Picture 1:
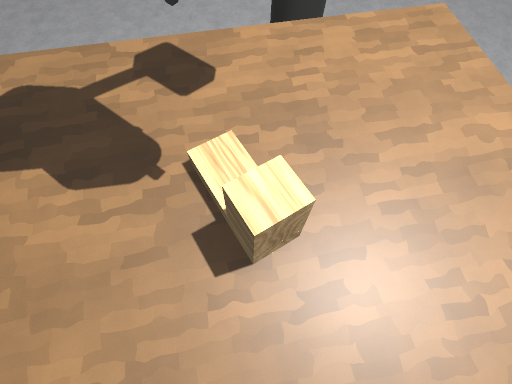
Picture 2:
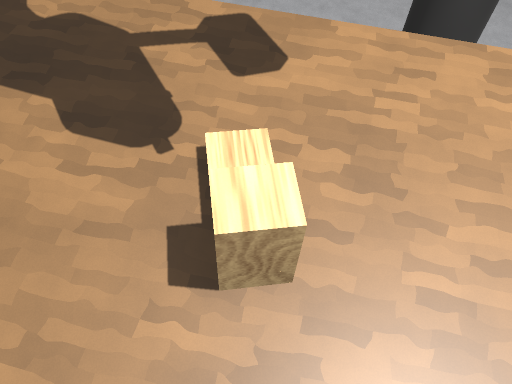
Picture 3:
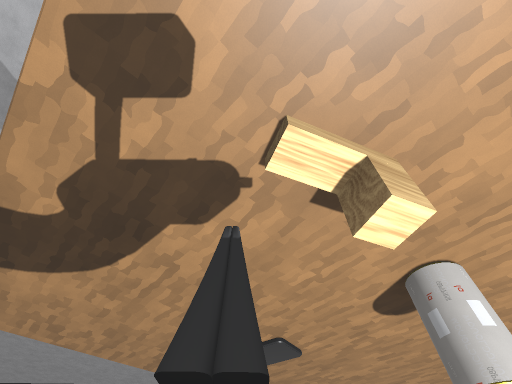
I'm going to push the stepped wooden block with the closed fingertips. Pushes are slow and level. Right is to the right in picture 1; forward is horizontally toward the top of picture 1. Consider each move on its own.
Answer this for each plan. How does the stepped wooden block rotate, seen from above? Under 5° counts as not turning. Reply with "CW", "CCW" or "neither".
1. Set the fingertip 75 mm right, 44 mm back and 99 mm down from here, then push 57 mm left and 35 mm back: CCW
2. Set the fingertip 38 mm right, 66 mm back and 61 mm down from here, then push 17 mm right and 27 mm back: neither
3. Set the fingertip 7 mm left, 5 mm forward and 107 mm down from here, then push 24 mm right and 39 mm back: neither
